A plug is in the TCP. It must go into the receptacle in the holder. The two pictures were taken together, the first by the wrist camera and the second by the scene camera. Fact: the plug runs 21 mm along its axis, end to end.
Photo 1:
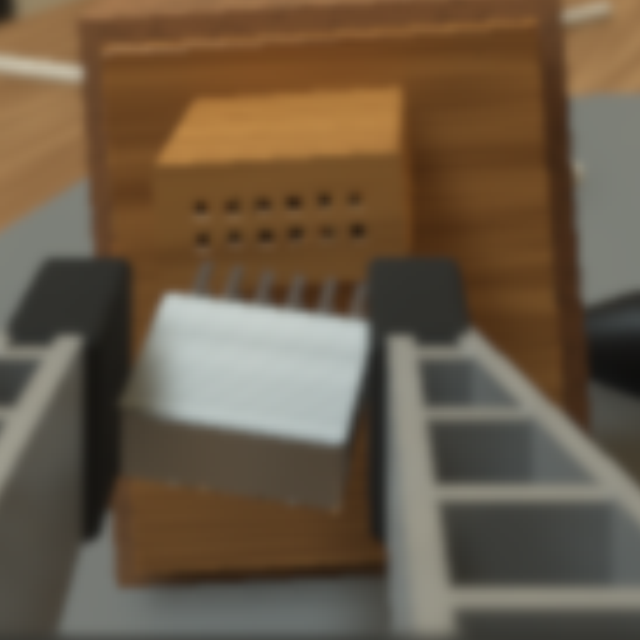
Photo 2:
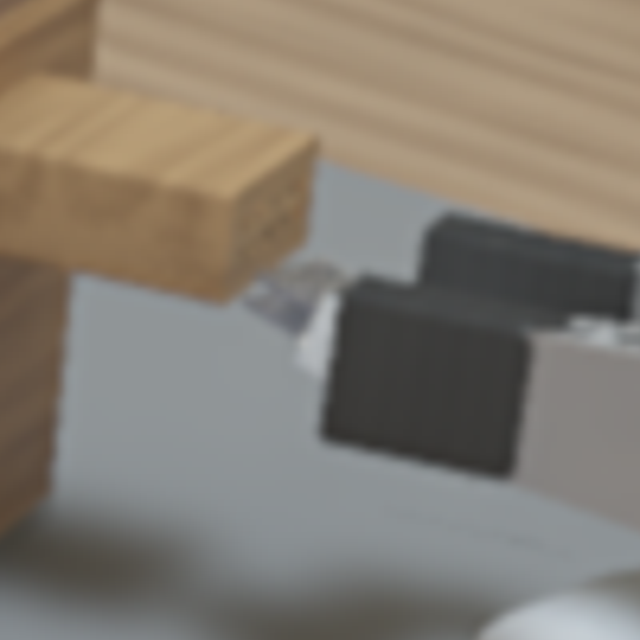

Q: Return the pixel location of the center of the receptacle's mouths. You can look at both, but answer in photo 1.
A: [280, 220]
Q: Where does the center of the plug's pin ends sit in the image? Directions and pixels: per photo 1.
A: [284, 289]
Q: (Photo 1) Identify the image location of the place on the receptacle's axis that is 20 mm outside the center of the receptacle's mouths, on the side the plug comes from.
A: [258, 293]
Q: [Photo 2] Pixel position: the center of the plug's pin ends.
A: [281, 279]
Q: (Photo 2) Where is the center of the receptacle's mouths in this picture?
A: [271, 219]
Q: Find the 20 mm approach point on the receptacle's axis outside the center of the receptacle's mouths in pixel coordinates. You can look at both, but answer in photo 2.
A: [487, 268]
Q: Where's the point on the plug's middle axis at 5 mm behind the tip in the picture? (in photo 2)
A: [327, 308]
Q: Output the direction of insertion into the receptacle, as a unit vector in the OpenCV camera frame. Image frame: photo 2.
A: [-0.91, -0.25, 0.34]
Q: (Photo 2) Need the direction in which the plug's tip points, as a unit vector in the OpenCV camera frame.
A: [-0.79, -0.53, 0.32]
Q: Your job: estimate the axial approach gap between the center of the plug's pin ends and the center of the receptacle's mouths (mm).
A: 1.5 mm
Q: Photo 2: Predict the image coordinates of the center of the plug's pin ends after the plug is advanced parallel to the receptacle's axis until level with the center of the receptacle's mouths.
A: [265, 276]
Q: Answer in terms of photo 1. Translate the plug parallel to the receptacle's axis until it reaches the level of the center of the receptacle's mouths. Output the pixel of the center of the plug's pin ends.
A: [285, 284]
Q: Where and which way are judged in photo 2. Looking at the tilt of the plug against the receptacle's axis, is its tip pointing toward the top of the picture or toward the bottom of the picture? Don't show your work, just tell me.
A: up
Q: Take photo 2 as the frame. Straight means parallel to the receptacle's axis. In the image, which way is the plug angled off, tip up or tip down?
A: Tip up
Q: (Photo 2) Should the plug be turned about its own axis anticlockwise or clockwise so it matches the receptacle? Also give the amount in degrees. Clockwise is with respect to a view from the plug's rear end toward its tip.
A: anticlockwise, 9°
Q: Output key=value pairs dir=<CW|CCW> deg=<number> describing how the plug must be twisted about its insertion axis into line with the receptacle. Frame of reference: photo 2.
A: dir=CCW deg=9
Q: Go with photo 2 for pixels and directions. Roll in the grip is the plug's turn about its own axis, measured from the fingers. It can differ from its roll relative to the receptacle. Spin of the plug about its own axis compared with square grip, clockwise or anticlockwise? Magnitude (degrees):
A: clockwise, 3°
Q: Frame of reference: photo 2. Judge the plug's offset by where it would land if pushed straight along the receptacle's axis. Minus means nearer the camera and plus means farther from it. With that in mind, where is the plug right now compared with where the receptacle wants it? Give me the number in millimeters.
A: +1.9 mm
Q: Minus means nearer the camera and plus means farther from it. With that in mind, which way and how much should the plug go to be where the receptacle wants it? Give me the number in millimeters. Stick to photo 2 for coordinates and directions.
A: -1.9 mm
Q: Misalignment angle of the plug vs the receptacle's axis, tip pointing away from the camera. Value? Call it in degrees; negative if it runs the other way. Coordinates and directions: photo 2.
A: +2
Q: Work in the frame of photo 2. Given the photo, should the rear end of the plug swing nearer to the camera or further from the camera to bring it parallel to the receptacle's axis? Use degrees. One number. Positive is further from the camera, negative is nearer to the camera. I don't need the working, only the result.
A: +2
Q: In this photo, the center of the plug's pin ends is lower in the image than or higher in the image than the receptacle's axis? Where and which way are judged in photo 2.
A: lower
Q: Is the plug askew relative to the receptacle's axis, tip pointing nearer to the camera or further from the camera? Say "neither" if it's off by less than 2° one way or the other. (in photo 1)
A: nearer
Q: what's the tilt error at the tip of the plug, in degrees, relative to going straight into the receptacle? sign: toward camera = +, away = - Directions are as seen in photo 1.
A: +18°
